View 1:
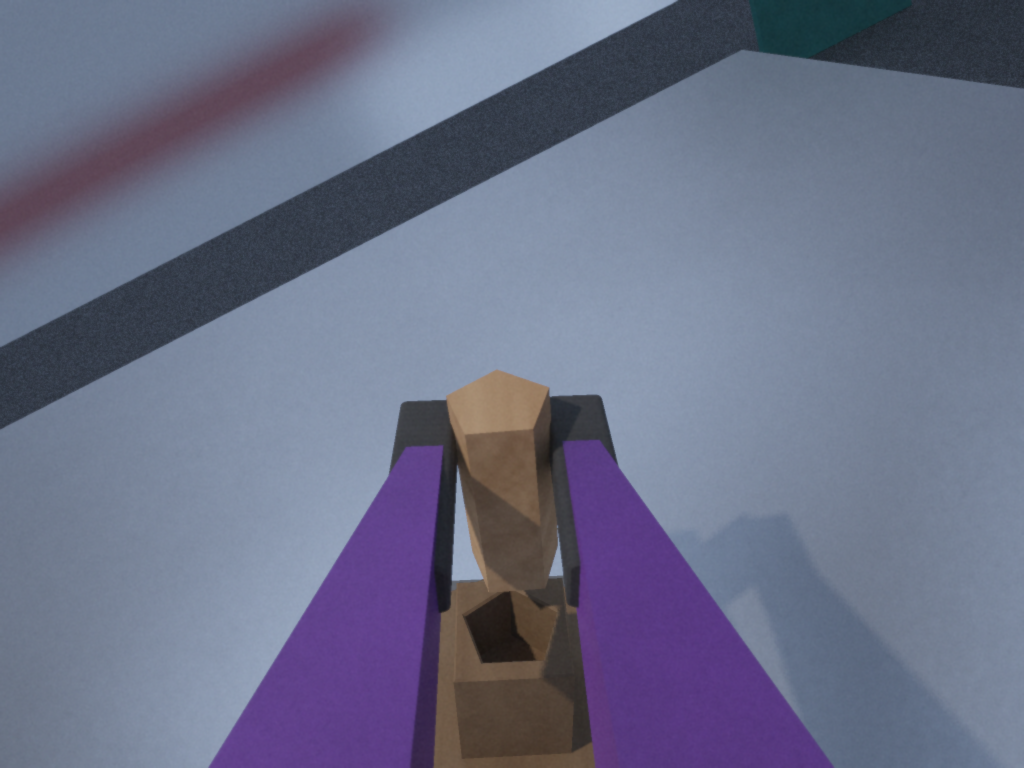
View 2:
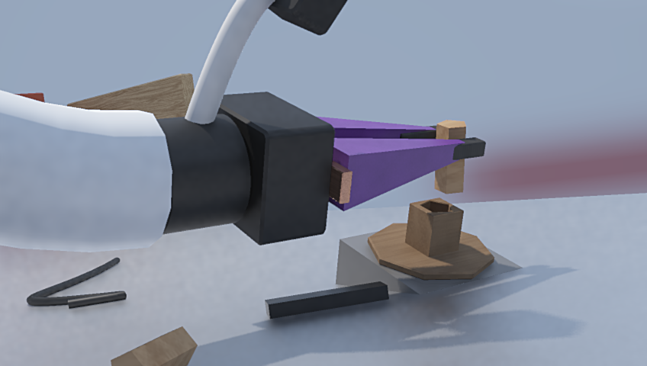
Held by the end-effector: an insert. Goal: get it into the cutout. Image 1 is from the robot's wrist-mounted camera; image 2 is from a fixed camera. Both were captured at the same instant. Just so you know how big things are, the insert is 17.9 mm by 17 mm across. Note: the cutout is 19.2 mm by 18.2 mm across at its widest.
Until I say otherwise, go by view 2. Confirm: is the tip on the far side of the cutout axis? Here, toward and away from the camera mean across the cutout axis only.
Yes
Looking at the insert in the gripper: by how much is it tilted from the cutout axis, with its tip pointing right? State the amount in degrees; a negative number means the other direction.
+5
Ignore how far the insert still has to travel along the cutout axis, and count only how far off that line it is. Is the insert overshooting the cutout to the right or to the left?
right
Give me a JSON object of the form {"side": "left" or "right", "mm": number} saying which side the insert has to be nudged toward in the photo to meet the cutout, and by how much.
{"side": "left", "mm": 6.4}
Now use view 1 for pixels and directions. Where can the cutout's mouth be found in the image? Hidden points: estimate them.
[511, 625]
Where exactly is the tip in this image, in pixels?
[515, 559]
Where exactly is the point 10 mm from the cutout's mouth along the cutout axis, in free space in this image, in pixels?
[510, 592]
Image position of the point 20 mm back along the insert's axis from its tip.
[507, 490]
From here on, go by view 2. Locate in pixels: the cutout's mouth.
[436, 206]
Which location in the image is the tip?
[449, 189]
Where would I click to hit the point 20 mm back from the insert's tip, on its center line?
[451, 158]
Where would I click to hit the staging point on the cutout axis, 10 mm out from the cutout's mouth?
[438, 191]
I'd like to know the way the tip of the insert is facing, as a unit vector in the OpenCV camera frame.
[0.01, 0.94, 0.34]
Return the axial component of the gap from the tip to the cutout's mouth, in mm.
10.9
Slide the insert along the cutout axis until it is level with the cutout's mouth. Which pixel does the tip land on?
[447, 205]
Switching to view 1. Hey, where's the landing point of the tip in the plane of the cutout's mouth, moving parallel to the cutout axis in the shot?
[516, 595]
